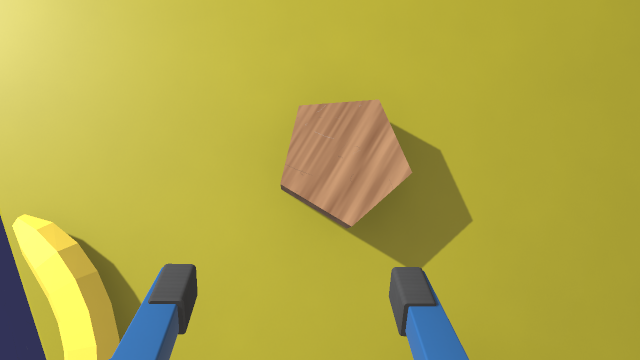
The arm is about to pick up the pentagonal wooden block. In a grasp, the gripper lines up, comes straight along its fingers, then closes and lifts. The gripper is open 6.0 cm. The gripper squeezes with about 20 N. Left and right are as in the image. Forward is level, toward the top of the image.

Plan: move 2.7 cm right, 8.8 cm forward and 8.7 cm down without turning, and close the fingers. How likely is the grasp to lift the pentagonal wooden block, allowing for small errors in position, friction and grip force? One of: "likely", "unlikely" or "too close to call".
too close to call
